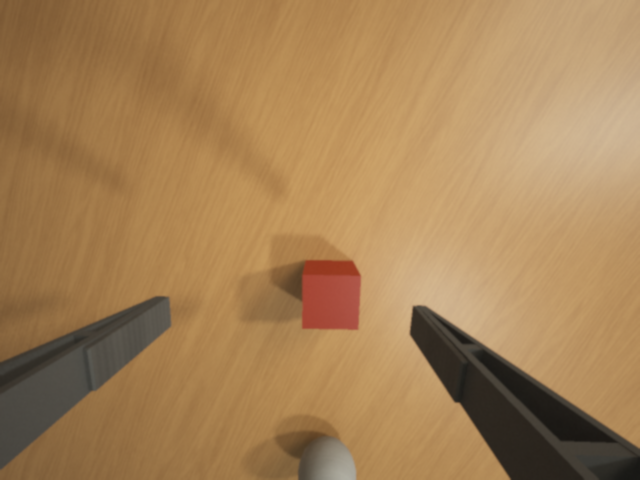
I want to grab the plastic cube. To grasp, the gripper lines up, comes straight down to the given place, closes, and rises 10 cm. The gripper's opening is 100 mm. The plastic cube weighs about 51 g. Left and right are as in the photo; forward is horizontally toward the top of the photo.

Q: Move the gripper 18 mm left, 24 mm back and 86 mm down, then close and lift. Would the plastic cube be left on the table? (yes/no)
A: yes

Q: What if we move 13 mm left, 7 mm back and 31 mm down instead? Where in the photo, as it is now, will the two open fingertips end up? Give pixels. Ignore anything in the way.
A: [185, 295] and [365, 301]

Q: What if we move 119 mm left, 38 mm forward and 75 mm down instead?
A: [62, 209] and [205, 215]
